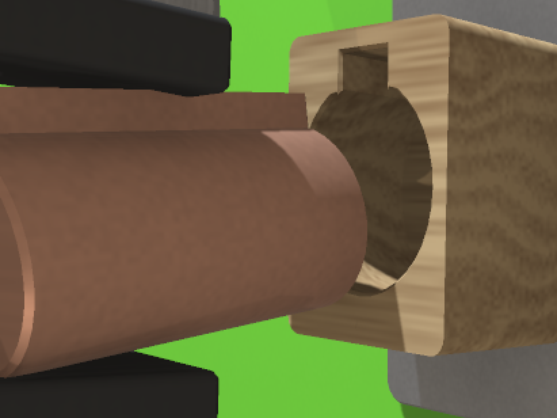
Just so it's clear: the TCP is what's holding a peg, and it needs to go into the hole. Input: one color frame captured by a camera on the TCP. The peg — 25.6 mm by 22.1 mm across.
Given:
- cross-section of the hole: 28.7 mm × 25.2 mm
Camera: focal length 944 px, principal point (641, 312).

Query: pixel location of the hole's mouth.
(361, 187)

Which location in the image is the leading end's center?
(303, 217)

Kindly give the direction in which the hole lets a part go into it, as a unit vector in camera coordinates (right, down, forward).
[0.61, -0.05, 0.79]

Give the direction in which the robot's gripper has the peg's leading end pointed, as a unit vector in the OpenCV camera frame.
[0.49, -0.18, 0.85]

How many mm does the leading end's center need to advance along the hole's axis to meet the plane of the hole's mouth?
3.5 mm

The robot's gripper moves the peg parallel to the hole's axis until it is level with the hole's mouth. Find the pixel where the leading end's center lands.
(328, 218)

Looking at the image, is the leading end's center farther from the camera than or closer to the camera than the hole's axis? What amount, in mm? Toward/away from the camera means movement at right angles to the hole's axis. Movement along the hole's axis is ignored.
farther, 6.4 mm

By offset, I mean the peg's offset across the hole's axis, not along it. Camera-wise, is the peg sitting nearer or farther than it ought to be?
farther

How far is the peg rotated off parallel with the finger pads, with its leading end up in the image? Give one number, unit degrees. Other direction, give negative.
9

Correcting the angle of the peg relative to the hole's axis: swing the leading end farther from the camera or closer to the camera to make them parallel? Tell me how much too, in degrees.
closer, 8°

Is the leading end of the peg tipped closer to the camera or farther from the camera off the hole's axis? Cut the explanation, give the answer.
farther
